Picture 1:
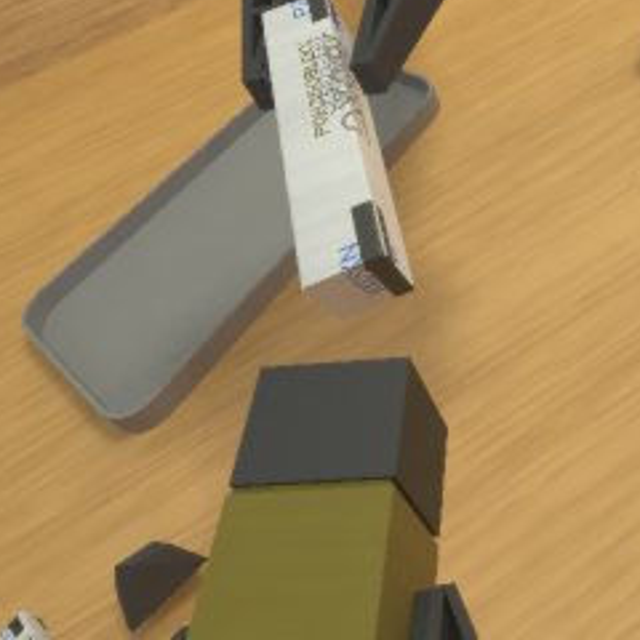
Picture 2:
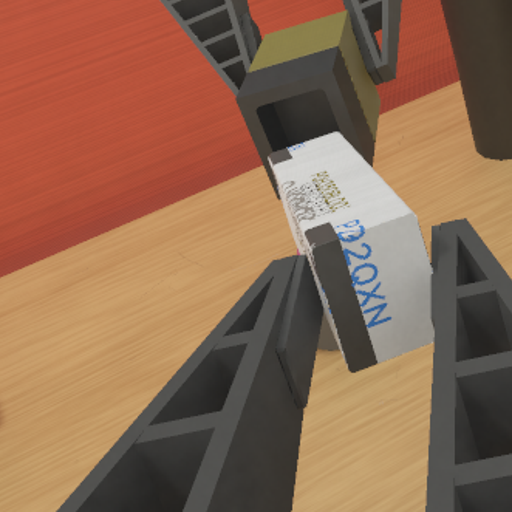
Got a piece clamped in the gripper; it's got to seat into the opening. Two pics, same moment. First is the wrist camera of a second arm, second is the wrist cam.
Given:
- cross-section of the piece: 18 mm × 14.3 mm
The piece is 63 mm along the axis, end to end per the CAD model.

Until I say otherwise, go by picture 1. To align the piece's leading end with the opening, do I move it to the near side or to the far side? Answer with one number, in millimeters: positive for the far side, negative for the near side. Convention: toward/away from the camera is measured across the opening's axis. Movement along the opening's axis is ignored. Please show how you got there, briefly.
Picture 1: leading end at (361, 289), opening at (360, 399)
Picture 2: leading end at (317, 186), opening at (304, 137)
Let g be the gap along the axis, d the offset away from picture 1's camera, and s the offset to the right in picture 1
s ≈ -2.8 mm
In picture 1 it looks 16.3 mm out along the axis: 0.93 g - 0.37 d = 16.3
In picture 2 it looks 4.8 mm across the axis (right is positive): 0.82 d - 0.57 s = 4.8
Solving: g = 19.1 mm, d = 3.9 mm
Final answer: -3.9

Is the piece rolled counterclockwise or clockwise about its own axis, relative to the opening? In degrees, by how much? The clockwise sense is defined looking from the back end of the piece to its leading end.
Clockwise, 3°

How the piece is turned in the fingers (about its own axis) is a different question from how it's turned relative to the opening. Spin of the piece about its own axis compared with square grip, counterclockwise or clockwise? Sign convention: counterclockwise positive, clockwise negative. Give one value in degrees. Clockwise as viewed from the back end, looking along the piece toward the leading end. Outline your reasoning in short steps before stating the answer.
Across its leading end, its midline runs from (321, 306) to (401, 272)
Square in the fingers, that would run from (322, 306) to (400, 272)
So it's rolled about 2° counterclockwise
Final answer: 2

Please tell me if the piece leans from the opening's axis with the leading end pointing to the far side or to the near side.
Far side

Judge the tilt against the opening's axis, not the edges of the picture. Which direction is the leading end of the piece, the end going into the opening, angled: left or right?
right

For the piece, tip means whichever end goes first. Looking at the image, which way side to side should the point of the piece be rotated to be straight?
Left

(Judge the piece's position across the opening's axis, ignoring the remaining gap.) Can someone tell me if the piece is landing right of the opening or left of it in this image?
It's landing left of it.

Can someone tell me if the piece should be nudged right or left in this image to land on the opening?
It should be nudged right.

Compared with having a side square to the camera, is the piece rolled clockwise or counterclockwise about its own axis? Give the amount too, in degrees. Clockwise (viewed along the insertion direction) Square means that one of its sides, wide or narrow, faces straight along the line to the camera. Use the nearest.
Clockwise, 15°
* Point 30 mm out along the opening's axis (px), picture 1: (390, 222)
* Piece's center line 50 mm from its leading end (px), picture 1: (317, 69)
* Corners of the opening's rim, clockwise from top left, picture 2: (254, 107), (323, 87), (353, 165), (286, 184)
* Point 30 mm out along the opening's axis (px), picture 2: (284, 209)
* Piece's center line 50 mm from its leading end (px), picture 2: (364, 263)
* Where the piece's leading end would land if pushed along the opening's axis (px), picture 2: (327, 142)
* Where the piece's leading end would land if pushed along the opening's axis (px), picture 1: (339, 408)

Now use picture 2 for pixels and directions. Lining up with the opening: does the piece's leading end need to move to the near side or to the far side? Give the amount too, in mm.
0.0 mm
